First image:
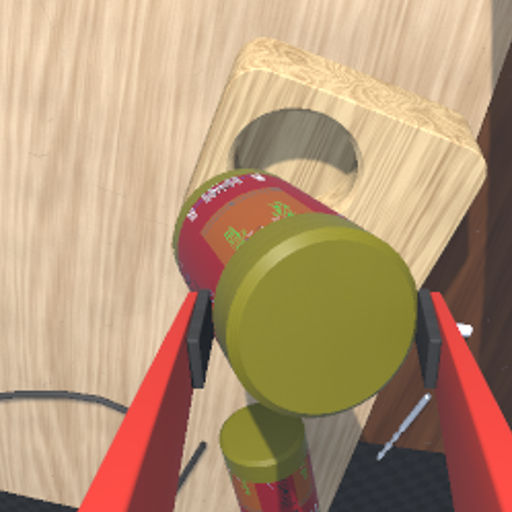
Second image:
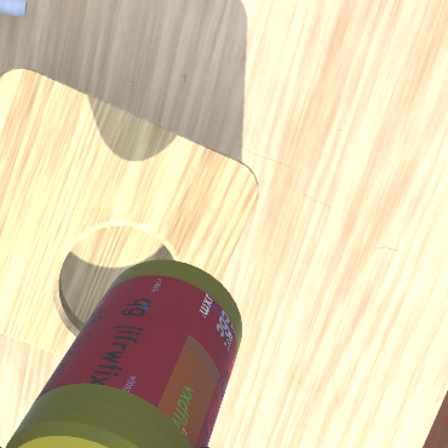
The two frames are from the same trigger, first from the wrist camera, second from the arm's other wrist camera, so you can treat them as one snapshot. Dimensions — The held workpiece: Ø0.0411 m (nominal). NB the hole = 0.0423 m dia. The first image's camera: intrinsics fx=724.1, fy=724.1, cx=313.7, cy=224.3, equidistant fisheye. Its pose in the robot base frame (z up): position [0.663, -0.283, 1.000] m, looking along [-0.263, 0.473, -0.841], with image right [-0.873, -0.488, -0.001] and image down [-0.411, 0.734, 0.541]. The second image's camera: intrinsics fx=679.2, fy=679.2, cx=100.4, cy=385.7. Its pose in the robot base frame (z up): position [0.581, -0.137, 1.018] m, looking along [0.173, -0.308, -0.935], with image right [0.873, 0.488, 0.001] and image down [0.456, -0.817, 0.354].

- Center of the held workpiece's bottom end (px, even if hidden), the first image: (242, 237)
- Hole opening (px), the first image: (295, 171)
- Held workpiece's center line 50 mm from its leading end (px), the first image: (294, 293)
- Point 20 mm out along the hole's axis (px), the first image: (293, 201)
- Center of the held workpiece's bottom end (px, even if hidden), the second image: (172, 320)
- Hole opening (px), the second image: (119, 288)
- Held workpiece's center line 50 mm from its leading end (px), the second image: (119, 432)
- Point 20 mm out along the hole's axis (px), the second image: (121, 302)
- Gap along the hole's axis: 4.09 cm
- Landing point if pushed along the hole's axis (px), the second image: (160, 289)
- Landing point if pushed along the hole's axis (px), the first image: (252, 170)
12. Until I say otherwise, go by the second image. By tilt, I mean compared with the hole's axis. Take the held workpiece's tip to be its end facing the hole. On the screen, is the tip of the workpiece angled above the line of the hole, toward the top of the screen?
Yes
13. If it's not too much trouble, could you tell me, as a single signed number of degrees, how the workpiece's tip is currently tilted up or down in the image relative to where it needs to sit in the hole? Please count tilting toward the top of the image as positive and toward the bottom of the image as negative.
+17°
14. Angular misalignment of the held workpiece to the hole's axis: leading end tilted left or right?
Right
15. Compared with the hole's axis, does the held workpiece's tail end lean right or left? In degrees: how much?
Left, 19 degrees
